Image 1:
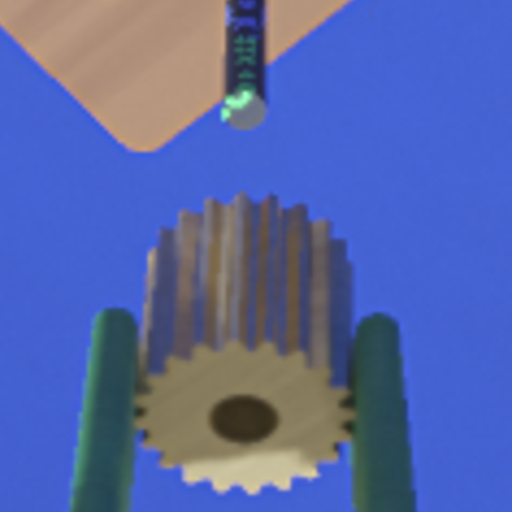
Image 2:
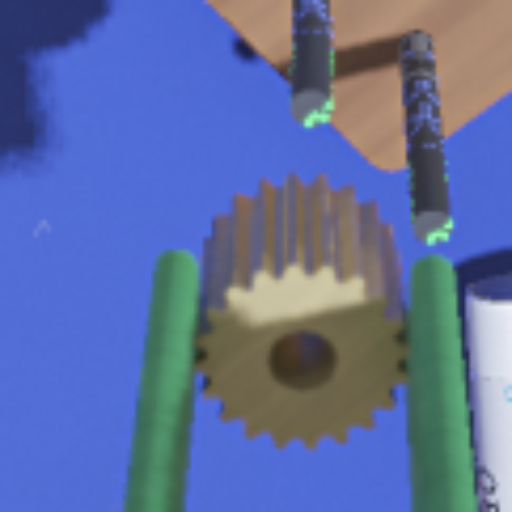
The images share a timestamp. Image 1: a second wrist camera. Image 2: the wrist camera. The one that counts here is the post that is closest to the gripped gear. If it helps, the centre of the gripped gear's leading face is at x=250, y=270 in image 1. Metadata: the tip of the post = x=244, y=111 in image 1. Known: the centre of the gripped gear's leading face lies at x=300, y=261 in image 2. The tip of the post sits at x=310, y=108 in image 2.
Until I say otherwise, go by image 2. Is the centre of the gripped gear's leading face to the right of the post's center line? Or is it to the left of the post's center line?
Left

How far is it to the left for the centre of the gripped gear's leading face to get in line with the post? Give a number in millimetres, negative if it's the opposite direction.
-1

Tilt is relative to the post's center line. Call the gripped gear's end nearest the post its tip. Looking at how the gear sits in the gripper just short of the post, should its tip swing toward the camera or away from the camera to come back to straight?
Its tip should swing 8° toward the camera.

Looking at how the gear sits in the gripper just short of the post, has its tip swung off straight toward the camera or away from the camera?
Its tip has swung 8° away from the camera.

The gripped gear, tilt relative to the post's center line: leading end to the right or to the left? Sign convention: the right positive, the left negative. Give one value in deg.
-1

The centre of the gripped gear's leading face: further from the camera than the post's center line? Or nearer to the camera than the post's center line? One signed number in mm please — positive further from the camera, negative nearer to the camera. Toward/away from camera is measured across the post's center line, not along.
0
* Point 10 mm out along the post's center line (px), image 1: x=243, y=154
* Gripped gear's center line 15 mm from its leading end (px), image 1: x=245, y=374
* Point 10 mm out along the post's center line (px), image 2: x=310, y=152
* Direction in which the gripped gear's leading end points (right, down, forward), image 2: [0.01, -0.25, 0.97]
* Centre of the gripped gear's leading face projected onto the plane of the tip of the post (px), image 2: x=303, y=105
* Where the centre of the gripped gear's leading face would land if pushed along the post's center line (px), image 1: x=252, y=114
